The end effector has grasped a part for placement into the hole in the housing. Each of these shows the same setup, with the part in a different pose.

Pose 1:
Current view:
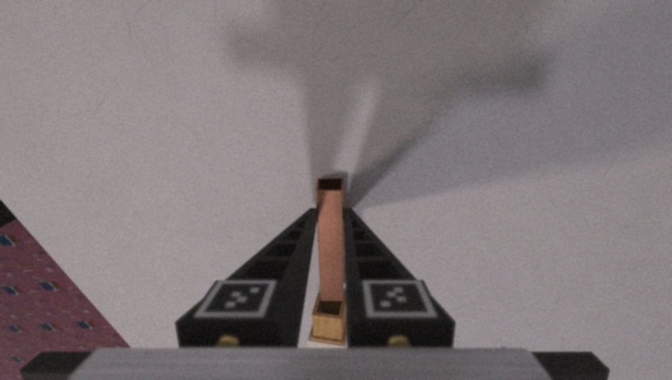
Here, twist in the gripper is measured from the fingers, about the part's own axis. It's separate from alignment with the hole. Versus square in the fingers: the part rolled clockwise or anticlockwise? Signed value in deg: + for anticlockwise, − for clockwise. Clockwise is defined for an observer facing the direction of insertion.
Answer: 0
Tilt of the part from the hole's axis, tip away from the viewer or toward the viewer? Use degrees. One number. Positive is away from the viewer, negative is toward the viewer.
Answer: 0
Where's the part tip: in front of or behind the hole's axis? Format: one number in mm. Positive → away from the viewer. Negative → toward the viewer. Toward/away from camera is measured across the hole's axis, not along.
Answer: 5
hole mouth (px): [329, 304]
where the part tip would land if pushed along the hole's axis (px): [332, 299]
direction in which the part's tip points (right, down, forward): [0.00, 0.86, 0.51]

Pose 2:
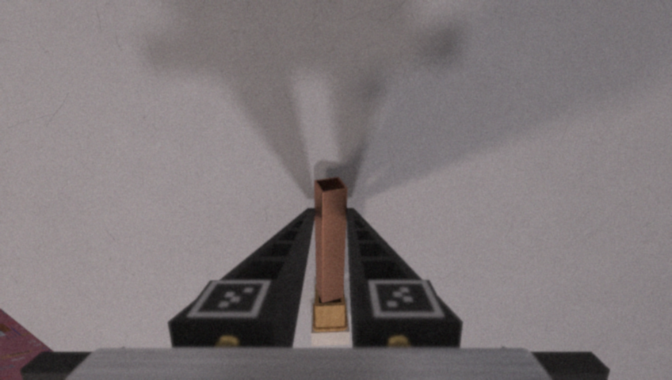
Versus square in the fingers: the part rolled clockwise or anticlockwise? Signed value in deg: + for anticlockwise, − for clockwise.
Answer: 20
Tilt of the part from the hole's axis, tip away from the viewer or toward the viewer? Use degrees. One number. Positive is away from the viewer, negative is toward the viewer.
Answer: 0
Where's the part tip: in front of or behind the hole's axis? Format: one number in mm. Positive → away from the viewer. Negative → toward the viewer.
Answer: -2
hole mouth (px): [329, 294]
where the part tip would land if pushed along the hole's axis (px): [329, 296]
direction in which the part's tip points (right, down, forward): [-0.02, 0.86, 0.51]

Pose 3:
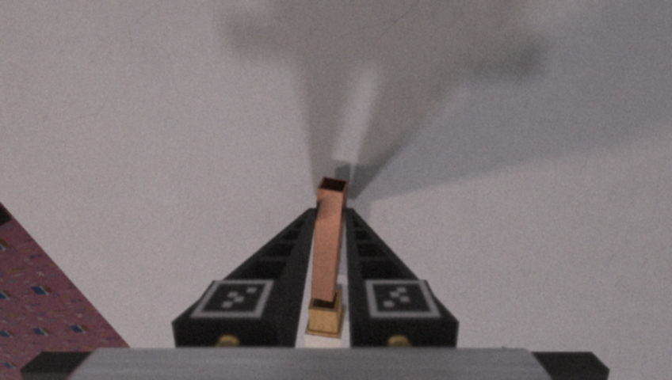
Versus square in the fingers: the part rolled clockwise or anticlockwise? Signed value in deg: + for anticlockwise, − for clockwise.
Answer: -11
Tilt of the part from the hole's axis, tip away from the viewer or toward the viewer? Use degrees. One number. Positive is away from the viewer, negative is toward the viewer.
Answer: 1
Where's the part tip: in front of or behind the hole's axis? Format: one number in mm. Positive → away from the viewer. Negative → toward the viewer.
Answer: -3
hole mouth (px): [325, 299]
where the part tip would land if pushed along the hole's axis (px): [324, 302]
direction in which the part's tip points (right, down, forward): [-0.09, 0.85, 0.52]

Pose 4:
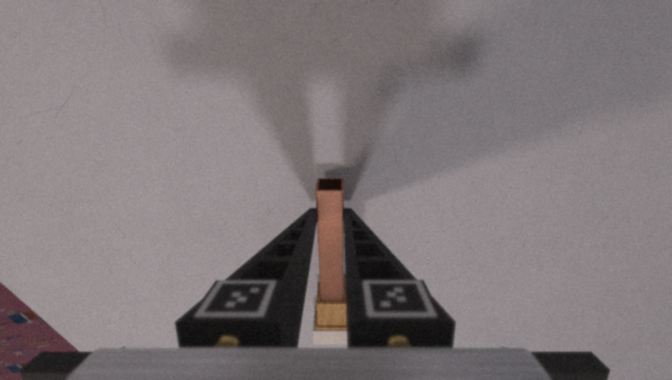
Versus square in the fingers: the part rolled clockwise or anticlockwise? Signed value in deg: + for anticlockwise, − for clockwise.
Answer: 0
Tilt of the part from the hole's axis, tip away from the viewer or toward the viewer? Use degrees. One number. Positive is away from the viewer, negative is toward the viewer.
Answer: 0
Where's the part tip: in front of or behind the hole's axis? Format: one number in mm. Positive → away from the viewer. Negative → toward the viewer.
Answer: 0
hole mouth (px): [332, 292]
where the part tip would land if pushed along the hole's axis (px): [332, 292]
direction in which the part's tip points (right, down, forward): [0.00, 0.86, 0.51]

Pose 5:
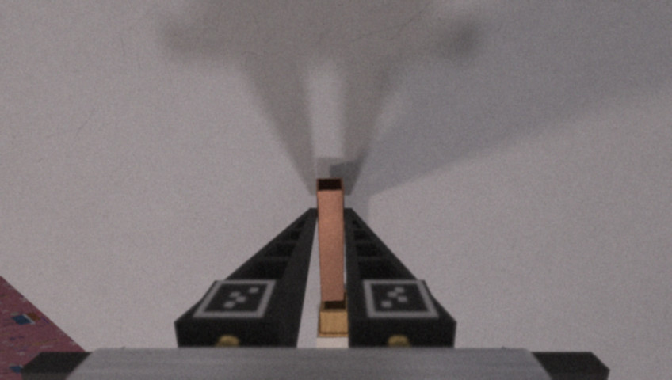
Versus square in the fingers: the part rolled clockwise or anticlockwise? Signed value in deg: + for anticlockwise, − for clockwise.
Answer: 3
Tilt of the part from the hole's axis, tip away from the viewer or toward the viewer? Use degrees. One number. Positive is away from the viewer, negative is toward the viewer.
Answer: 0
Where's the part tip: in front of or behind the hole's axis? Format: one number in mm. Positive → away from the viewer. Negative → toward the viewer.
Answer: -4
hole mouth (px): [335, 300]
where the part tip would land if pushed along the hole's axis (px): [332, 305]
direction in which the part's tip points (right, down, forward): [0.00, 0.86, 0.51]

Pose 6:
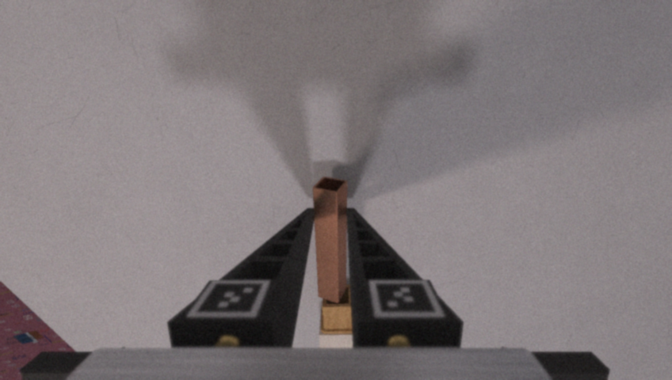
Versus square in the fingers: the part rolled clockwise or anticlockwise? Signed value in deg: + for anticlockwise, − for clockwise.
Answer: -22
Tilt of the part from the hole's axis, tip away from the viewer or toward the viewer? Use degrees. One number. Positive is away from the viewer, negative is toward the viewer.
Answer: 3
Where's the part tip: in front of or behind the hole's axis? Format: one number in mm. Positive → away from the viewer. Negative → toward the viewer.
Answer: 0
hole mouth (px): [337, 295]
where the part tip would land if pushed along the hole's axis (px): [332, 295]
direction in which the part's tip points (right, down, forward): [0.00, 0.86, 0.51]

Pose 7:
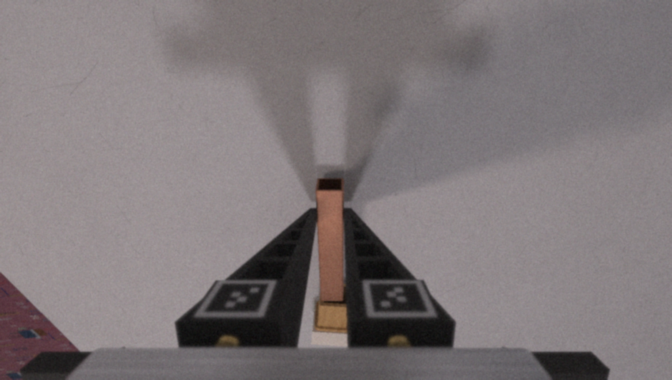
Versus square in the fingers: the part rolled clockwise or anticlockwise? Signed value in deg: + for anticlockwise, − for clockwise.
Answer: 0
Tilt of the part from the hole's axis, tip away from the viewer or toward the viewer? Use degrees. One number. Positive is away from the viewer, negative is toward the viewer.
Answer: 0
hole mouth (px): [335, 294]
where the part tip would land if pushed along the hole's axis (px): [331, 294]
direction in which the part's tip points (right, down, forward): [0.00, 0.86, 0.51]

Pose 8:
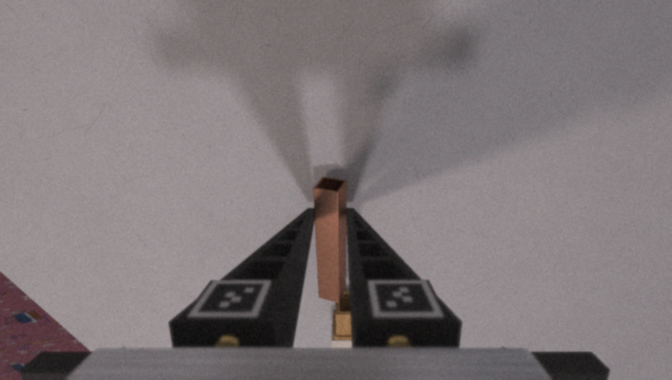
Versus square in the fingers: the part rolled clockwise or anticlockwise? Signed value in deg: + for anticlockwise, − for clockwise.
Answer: -19
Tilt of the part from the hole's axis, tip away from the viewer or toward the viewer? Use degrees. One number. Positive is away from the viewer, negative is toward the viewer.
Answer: 0
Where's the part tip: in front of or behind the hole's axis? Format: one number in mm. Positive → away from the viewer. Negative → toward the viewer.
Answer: 1
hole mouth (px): [350, 302]
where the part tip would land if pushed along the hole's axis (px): [332, 301]
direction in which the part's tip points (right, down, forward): [0.00, 0.86, 0.51]
